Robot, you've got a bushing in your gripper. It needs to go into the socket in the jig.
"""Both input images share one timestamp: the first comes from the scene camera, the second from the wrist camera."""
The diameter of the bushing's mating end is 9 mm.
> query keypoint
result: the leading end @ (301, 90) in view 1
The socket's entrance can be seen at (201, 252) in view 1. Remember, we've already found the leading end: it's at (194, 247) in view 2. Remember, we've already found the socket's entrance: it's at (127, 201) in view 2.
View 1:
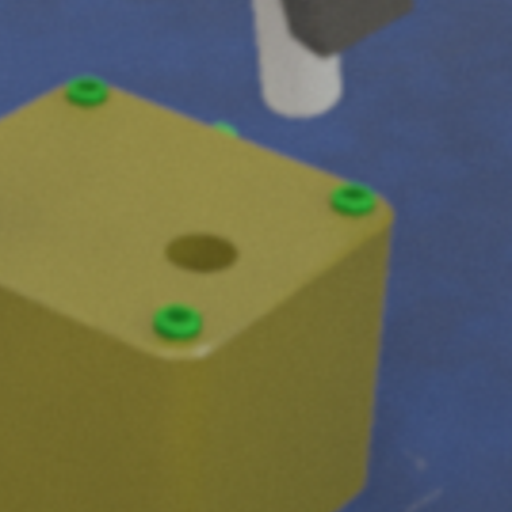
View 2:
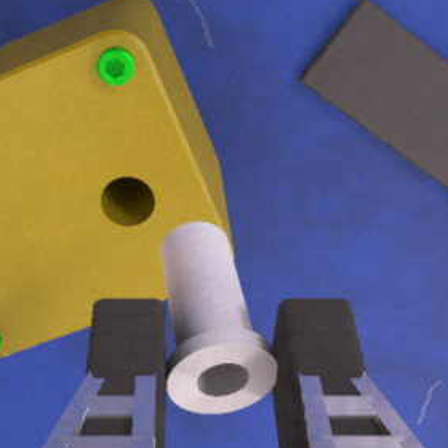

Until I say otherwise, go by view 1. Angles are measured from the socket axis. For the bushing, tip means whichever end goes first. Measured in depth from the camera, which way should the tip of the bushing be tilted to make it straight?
Toward the camera

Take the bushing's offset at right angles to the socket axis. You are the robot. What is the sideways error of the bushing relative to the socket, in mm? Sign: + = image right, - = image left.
+10.7 mm

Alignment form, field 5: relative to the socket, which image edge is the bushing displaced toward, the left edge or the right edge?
Right edge

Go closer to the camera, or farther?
Farther.

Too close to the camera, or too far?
Too close.

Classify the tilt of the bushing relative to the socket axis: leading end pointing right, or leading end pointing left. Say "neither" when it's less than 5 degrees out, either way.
right
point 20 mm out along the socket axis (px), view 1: (210, 113)
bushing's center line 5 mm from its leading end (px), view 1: (299, 58)
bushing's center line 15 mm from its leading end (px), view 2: (213, 336)
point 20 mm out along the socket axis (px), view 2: (118, 259)
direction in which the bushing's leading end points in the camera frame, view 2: [-0.13, -0.61, 0.78]
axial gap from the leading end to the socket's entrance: 27.1 mm
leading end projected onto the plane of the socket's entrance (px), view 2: (190, 170)
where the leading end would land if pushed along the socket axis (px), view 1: (286, 282)

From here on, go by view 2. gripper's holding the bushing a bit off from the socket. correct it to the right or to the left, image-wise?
to the left
